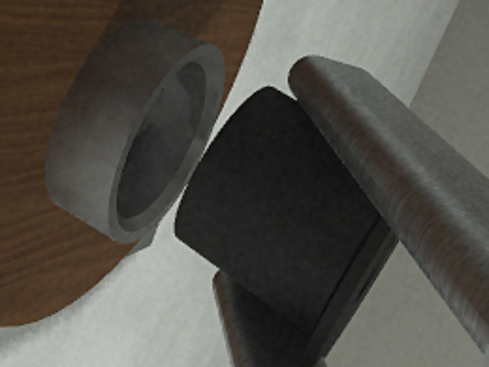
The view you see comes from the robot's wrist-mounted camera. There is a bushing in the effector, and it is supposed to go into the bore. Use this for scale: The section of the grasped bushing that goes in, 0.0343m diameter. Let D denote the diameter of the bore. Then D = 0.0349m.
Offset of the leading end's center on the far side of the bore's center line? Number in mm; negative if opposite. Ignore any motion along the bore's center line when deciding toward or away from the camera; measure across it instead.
-3.0

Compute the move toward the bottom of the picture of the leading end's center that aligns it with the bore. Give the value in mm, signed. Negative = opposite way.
1.7

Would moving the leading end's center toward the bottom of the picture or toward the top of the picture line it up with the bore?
down

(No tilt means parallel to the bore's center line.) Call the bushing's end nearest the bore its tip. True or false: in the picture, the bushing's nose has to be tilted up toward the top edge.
False

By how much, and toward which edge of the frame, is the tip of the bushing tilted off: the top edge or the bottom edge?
6° toward the top edge

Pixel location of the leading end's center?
(227, 163)

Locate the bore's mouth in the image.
(171, 144)

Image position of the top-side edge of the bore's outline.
(208, 68)

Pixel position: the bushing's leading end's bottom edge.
(180, 239)

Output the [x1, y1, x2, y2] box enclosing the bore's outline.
[122, 66, 214, 222]

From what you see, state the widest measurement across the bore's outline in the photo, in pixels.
173 px

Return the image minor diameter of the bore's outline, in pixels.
58 px

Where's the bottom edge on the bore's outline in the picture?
(133, 222)

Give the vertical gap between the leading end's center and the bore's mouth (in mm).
13.0 mm

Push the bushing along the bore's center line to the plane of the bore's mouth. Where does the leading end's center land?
(170, 134)
